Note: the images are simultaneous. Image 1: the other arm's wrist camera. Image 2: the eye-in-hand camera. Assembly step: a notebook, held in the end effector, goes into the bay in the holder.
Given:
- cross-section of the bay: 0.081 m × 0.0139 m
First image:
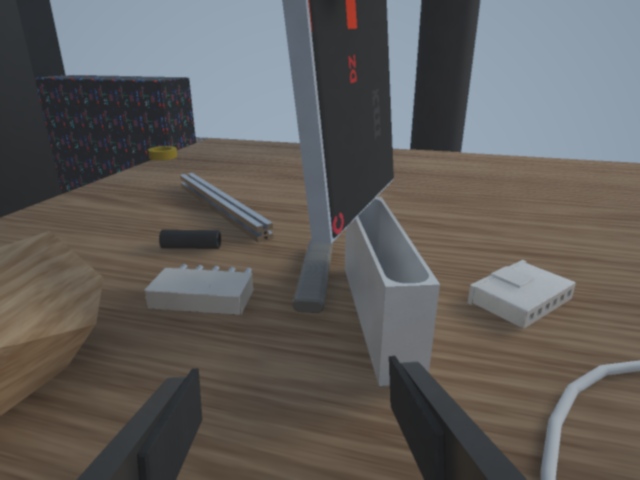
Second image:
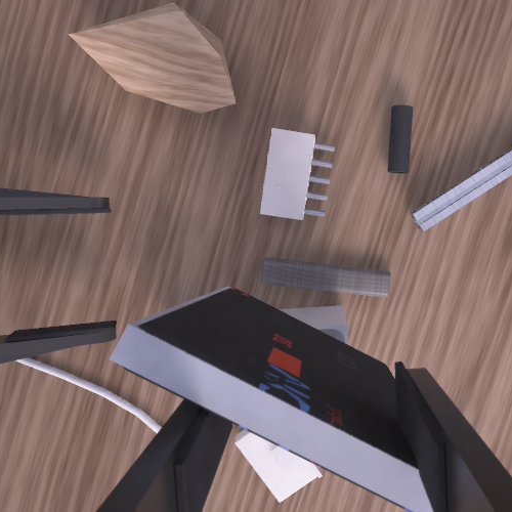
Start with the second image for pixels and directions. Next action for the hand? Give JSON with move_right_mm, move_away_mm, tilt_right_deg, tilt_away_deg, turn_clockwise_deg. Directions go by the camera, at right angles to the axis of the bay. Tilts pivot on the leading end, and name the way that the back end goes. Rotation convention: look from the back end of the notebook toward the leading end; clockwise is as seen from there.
{"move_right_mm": -20.9, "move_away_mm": 12.4, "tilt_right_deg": 2, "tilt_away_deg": 6, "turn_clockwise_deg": -30}
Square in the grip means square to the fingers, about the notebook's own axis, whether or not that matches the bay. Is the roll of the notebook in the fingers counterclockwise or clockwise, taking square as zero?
clockwise
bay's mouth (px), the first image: (383, 231)
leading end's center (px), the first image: (359, 205)
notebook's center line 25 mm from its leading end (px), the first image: (355, 147)
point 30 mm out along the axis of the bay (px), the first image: (388, 154)
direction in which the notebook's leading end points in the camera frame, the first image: [0.11, 0.91, 0.40]
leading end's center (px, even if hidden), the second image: (305, 335)
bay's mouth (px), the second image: (250, 349)
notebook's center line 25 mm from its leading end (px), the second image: (303, 347)
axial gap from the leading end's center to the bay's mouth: 2 mm
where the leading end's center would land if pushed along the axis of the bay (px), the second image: (305, 334)
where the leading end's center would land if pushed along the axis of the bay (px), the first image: (359, 210)
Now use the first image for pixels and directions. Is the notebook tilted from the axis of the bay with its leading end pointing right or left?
right
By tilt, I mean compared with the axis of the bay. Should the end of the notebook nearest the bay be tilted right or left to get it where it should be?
left
